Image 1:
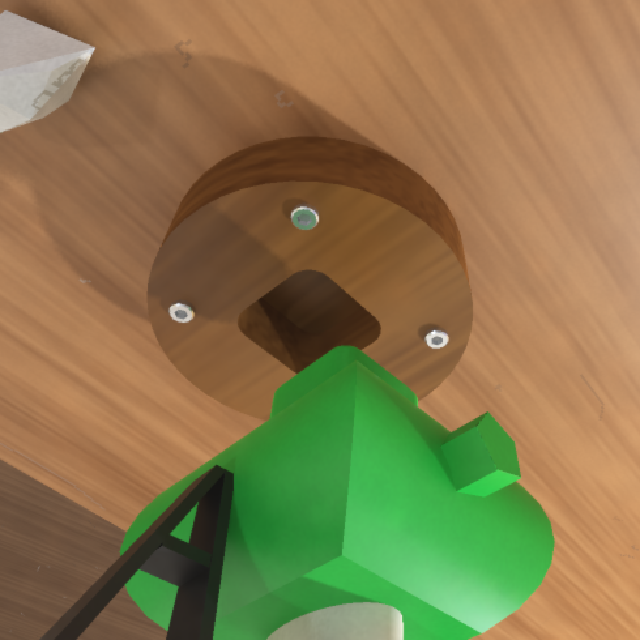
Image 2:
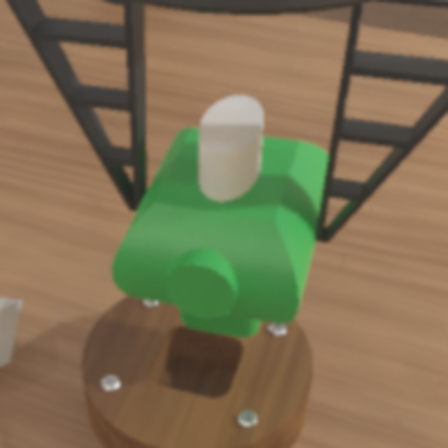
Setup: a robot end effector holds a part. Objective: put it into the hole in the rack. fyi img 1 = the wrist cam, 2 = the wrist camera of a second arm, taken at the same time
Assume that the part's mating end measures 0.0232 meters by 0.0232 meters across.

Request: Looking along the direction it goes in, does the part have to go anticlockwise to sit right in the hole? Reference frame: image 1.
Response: No
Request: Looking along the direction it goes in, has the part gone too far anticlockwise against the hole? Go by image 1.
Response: Yes
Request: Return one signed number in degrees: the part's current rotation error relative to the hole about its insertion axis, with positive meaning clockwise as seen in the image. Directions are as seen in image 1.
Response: -2
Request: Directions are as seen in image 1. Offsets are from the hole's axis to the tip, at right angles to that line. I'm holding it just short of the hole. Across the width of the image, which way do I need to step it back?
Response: To the left.
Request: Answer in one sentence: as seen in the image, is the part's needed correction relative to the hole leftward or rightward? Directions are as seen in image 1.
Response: Its needed correction is leftward.
